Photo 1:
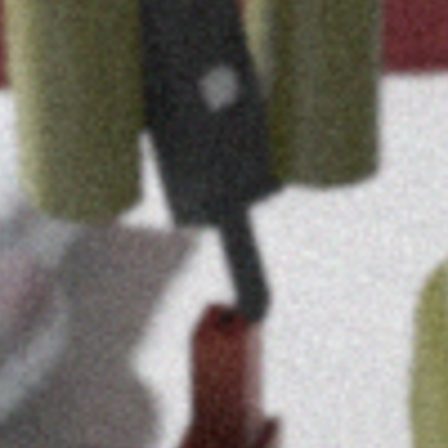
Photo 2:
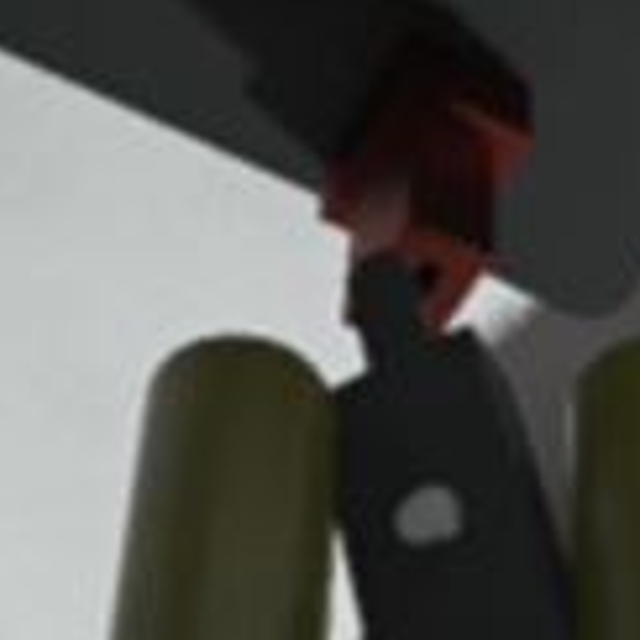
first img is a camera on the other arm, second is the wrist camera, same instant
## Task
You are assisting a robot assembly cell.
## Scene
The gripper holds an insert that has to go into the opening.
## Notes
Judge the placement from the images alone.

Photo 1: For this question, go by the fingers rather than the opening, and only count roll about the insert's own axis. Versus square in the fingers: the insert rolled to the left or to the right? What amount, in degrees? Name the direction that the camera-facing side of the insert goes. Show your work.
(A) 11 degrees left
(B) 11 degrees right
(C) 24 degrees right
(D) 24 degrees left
Across its tip, its midline runs from (252, 327) to (268, 318)
Square in the fingers, that would run from (250, 326) to (270, 319)
So it's rolled about 24° to the right
Answer: C
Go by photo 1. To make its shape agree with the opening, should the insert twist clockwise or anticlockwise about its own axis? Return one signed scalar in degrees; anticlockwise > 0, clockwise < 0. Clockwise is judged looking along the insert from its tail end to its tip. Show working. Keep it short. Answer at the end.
Across its tip, its midline runs from (252, 327) to (268, 318)
Matched to the opening, that would run from (258, 326) to (262, 318)
So it's rolled about 37° clockwise
Answer: 37
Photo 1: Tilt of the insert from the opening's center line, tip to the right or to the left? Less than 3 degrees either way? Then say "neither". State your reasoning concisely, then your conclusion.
Tip at (260, 322)
30 mm back along its center line: (192, 71)
If it were straight, that would be at (261, 67)
The difference has a component of 68.4 px to the left
At about 9.19 px/mm, that's 68.4 / 9.19 = 7.4 mm
Its tail end leans asin(7.4 / 30) = 14° that way, so its tip points to the right
Answer: Right
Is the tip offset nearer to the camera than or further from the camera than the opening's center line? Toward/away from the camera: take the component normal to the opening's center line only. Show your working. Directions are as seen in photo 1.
Photo 1: tip at (260, 322), opening at (226, 318)
Photo 2: tip at (373, 255), opening at (416, 291)
Let g be the gap along the axis, d the offset away from photo 1's camera, and s the offset to the right in photo 1
s ≈ 3.8 mm
In photo 1 it looks -0.5 mm out along the axis: 0.92 g + 0.39 d = -0.5
In photo 2 it looks -2.3 mm out along the axis: 0.57 g + 0.8 d - 0.21 s = -2.3
Solving: g = 0.4 mm, d = -2.1 mm
Answer: Nearer
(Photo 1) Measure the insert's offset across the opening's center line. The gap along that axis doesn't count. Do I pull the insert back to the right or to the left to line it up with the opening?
left
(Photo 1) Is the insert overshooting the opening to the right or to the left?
right
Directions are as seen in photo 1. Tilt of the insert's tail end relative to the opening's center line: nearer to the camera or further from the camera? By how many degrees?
3 degrees further
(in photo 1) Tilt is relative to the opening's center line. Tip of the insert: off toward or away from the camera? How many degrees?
Toward, 3°
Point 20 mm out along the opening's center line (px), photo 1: (226, 152)
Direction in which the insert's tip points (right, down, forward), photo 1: [0.26, 0.90, 0.34]
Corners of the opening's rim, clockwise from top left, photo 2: (422, 257), (447, 269), (410, 323), (386, 312)
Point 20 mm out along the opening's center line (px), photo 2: (406, 467)
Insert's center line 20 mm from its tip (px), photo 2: (428, 457)
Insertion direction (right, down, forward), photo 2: [0.02, -0.63, 0.78]
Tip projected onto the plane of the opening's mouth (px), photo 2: (373, 252)
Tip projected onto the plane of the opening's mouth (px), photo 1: (260, 326)
